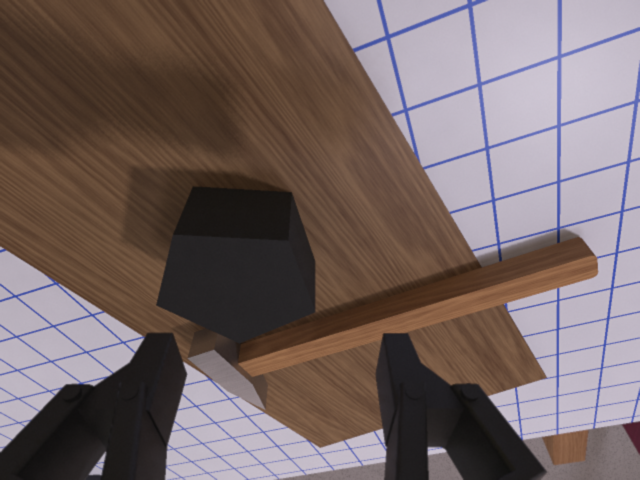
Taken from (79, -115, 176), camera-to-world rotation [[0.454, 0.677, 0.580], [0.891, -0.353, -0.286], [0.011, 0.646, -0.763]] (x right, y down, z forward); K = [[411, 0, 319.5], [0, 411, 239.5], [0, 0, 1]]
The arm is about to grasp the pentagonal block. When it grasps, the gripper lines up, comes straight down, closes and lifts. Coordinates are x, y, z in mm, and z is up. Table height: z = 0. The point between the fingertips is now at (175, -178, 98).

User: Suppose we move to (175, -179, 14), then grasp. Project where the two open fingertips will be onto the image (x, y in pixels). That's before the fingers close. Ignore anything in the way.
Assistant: (223, 204) and (356, 205)

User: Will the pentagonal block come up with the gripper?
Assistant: No
